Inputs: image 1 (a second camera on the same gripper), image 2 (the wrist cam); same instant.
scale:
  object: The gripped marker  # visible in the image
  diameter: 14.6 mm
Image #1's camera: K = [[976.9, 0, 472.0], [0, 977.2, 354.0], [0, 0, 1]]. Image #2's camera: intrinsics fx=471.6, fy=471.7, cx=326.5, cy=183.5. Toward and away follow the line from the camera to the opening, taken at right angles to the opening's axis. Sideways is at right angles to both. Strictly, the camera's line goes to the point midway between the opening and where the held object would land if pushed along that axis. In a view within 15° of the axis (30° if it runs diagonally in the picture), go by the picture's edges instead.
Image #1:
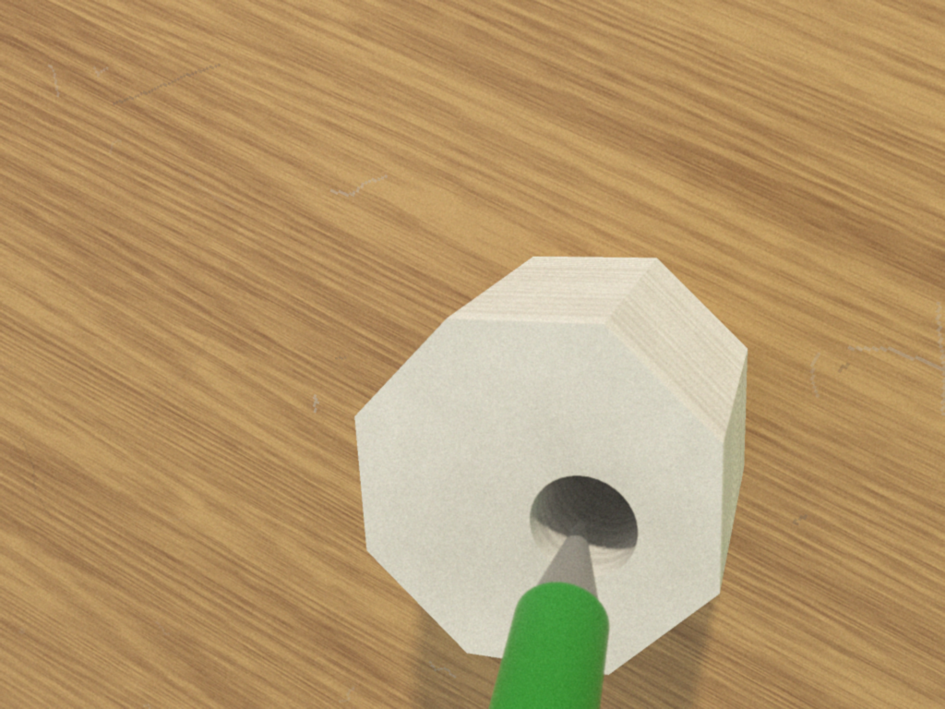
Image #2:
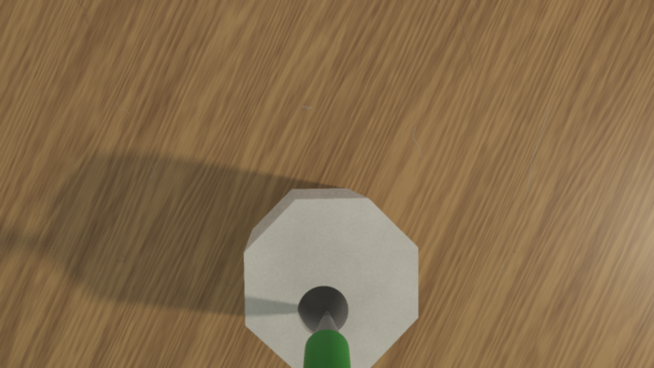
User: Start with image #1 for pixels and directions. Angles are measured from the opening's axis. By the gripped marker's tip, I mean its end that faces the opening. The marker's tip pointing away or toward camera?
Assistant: toward

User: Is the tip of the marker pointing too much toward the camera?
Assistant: Yes

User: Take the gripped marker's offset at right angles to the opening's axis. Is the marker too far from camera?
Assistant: No

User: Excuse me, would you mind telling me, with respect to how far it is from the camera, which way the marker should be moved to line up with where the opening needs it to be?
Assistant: Farther from the camera

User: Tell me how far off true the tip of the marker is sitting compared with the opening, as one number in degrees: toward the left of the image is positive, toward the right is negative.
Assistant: 9°
